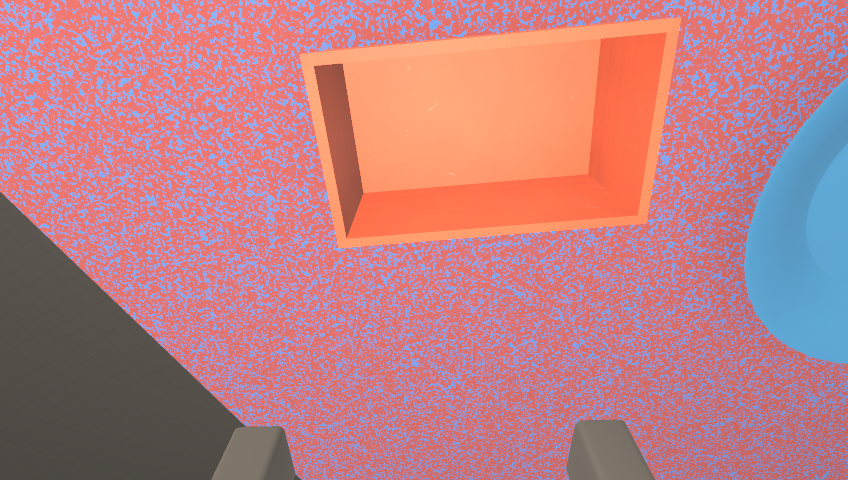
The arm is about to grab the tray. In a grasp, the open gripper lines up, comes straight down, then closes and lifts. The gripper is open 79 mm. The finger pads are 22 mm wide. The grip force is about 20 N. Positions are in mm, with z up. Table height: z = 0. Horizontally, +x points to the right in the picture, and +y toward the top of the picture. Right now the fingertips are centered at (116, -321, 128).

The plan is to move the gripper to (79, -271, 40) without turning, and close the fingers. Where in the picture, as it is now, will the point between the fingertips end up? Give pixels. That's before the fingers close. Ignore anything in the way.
(339, 179)

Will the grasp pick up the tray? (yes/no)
yes
